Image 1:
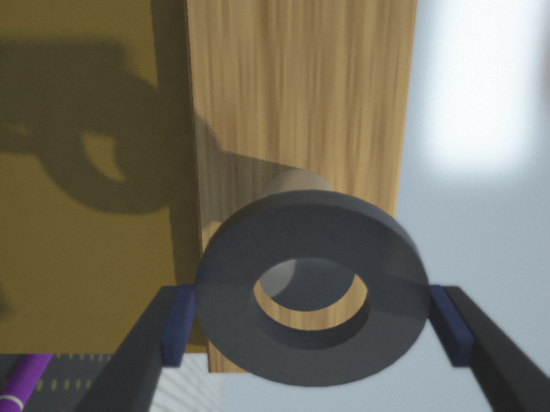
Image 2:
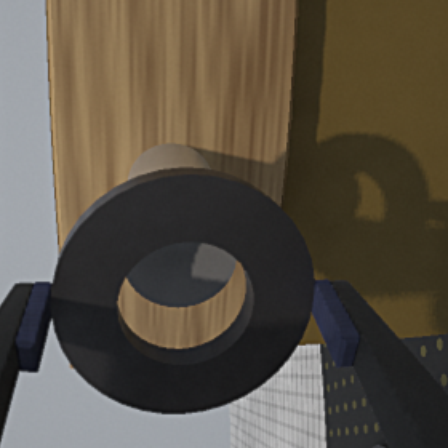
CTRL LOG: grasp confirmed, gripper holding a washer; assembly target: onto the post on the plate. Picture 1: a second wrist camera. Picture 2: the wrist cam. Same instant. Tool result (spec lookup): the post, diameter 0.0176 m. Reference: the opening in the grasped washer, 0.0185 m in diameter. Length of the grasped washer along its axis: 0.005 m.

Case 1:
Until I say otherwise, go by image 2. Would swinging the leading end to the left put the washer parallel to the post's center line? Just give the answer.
no
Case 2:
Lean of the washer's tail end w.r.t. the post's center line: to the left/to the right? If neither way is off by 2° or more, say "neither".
right
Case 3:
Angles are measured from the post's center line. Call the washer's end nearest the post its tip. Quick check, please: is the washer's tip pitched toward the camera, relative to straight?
No
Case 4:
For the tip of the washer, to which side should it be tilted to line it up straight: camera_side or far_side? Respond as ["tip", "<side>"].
["tip", "camera_side"]
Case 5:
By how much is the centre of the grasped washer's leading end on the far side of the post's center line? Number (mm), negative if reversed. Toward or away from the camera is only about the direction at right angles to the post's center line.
1.1
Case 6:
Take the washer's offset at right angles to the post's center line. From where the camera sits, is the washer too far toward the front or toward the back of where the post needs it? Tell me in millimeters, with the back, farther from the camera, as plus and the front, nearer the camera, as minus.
+1.1 mm
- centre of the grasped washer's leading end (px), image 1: (309, 287)
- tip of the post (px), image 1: (306, 270)
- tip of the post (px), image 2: (179, 259)
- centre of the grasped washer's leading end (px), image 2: (182, 292)
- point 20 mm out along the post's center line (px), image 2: (188, 338)
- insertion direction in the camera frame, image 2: [0.00, -0.37, 0.93]
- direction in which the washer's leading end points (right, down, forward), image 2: [-0.07, -0.25, 0.97]
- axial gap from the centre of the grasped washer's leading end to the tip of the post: 7.7 mm
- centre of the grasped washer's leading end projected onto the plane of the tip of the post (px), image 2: (179, 265)
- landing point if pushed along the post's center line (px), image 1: (306, 264)
